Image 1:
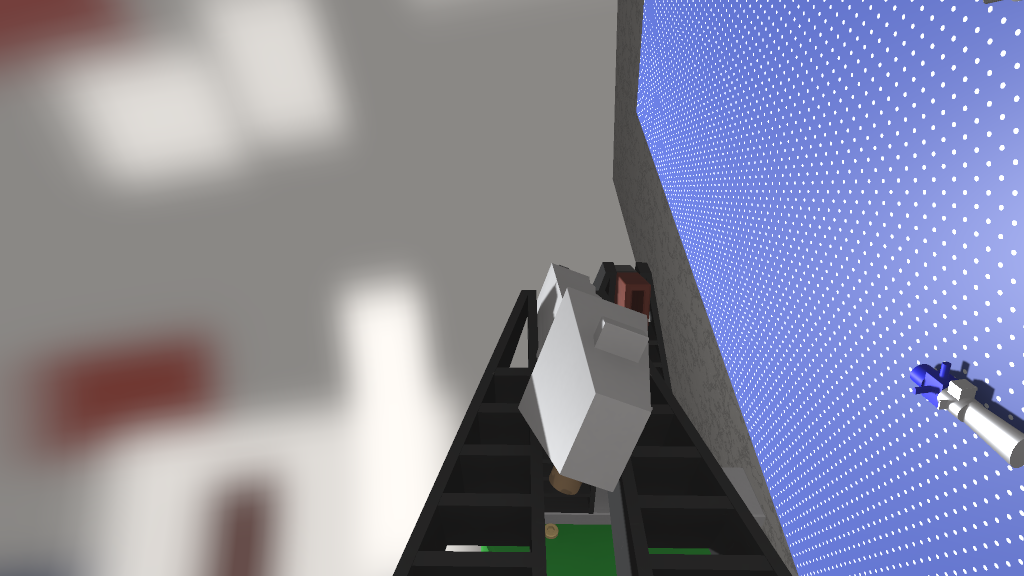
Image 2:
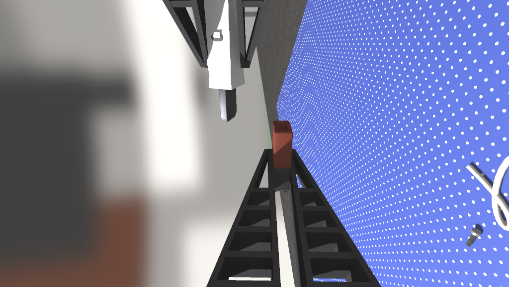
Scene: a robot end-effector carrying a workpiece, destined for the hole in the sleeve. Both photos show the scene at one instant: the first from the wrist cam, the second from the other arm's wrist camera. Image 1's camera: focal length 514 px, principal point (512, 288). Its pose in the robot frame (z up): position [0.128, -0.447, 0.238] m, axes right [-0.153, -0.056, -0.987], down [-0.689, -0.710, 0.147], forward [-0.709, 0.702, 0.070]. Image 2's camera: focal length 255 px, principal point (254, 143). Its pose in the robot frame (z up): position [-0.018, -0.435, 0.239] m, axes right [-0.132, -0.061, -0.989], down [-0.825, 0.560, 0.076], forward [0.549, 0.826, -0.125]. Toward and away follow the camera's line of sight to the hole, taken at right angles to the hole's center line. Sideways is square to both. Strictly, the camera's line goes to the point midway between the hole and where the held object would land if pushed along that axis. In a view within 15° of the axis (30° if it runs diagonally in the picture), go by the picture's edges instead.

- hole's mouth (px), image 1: (637, 308)
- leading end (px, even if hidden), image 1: (556, 280)
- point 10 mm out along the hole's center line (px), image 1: (647, 321)
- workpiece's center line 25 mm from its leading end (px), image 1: (566, 312)
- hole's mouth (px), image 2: (282, 125)
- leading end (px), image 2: (229, 118)
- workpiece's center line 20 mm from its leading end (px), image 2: (226, 62)
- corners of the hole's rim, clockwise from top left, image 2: (277, 121), (285, 121), (287, 130), (279, 130)
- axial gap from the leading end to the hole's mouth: 0.1 mm
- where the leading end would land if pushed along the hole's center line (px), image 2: (229, 119)
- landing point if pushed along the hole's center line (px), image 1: (556, 280)
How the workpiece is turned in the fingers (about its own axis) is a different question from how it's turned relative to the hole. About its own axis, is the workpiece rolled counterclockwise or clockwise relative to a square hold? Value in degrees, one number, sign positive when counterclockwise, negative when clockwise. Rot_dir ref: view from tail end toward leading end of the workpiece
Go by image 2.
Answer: -20
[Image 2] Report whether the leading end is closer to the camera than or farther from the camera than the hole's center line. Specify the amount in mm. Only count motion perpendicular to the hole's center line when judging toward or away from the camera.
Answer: 6.9 mm farther
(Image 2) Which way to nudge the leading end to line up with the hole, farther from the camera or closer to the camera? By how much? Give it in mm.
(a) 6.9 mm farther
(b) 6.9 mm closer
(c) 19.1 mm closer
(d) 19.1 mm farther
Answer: b
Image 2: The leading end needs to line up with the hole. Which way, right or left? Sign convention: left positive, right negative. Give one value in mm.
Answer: -19.0
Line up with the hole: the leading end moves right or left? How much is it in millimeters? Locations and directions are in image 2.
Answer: 19.0 mm right
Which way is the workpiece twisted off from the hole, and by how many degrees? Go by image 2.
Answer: Clockwise, 20°
